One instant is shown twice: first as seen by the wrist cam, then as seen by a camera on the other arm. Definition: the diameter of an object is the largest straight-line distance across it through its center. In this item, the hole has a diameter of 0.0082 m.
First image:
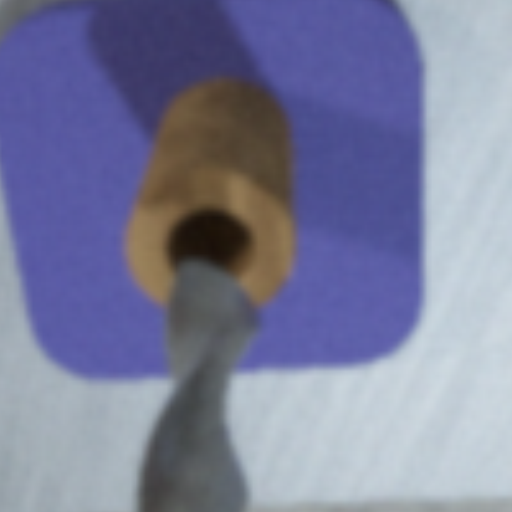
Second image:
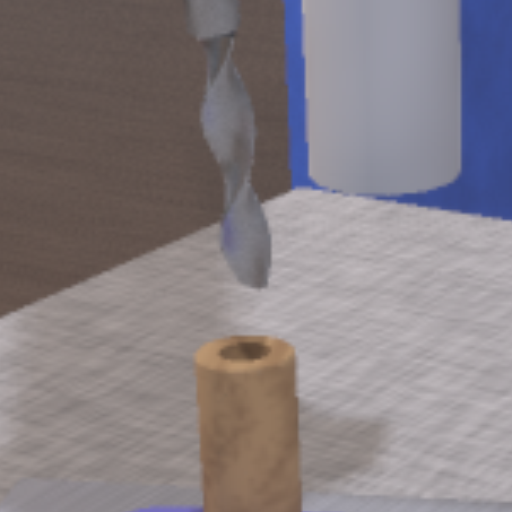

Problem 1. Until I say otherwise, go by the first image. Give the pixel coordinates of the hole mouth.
(210, 248)
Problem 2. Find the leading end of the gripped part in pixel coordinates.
(217, 289)
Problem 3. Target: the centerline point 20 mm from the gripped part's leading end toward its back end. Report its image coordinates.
(198, 452)
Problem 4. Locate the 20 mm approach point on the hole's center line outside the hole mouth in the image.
(197, 345)
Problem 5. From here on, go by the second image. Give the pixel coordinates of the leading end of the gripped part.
(250, 279)
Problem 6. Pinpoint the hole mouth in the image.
(244, 351)
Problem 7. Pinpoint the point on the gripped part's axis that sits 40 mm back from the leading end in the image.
(215, 36)
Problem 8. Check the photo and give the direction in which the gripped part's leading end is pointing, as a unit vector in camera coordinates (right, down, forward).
[0.12, 0.85, 0.51]
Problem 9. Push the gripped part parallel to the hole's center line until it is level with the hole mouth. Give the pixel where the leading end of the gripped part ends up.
(254, 349)
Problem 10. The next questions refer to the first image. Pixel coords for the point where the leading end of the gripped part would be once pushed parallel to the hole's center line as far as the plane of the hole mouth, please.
(223, 238)
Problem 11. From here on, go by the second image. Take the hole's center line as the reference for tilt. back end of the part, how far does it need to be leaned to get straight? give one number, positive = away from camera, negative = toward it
+10°
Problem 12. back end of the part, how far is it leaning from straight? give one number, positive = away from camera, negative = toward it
-10°
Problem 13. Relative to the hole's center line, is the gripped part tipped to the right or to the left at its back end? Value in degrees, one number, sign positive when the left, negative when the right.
+5
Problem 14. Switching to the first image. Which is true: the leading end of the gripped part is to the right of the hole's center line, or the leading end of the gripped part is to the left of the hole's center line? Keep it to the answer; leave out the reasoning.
right
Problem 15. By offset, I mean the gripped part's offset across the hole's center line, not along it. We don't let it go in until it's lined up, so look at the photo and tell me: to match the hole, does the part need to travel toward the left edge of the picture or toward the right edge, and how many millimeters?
Toward the left edge, 1 mm
